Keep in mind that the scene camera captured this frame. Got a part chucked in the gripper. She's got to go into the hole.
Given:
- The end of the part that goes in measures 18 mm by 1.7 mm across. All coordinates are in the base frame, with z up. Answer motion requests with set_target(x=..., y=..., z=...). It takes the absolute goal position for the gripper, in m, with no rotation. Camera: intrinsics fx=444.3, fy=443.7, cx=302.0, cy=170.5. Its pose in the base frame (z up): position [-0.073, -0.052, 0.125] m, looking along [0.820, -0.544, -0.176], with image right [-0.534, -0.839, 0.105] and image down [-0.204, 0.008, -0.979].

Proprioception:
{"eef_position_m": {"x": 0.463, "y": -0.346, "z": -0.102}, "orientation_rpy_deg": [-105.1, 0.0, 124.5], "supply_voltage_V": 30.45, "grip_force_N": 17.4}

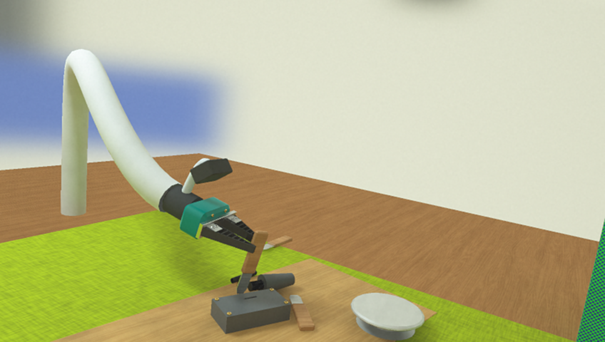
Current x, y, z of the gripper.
{"x": 0.463, "y": -0.346, "z": -0.102}

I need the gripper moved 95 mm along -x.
set_target(x=0.368, y=-0.346, z=-0.102)
